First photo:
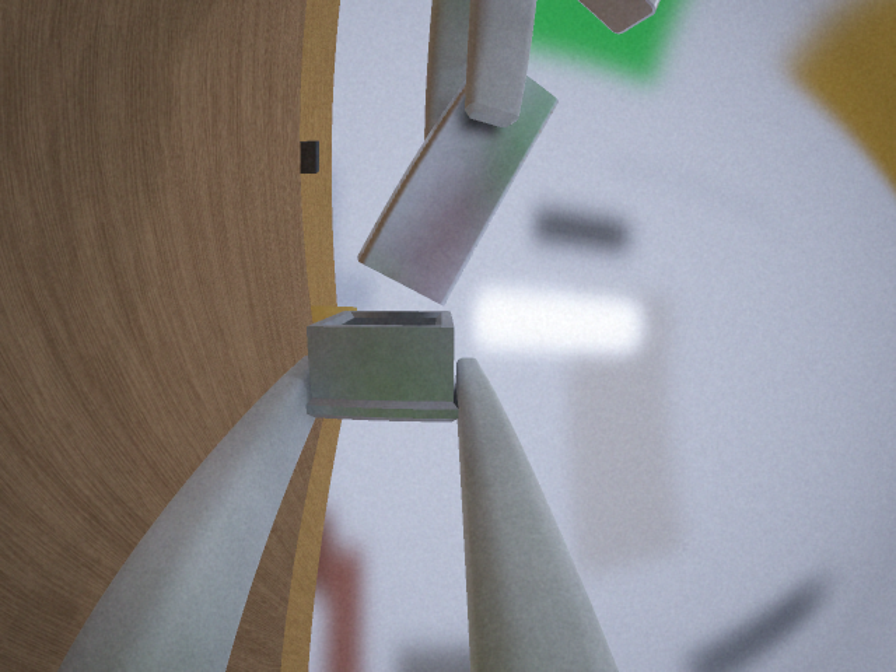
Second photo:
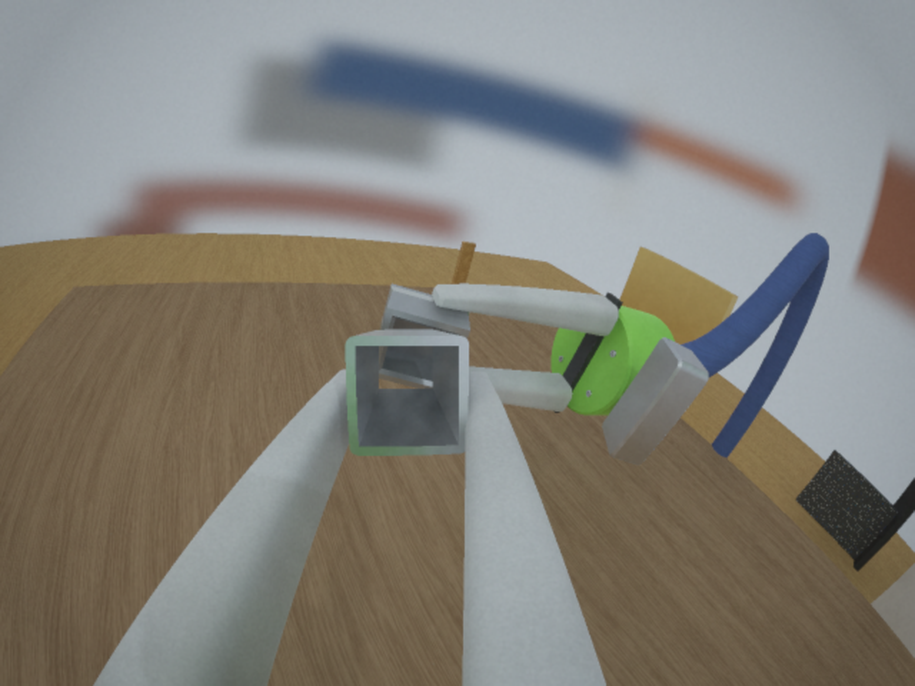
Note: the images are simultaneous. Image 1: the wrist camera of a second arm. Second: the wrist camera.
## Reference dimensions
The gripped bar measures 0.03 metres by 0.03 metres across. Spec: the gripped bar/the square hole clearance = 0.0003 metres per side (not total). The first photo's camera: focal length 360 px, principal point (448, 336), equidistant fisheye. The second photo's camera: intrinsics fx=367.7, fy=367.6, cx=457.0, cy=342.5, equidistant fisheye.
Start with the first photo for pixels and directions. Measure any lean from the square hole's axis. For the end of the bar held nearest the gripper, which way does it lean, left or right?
right
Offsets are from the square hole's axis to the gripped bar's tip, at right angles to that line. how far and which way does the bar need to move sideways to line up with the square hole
2.8 mm left
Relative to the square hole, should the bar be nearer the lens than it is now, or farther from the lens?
Nearer
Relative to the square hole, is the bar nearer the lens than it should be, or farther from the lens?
Farther
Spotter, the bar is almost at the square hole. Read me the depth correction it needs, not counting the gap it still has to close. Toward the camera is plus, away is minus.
+5.2 mm
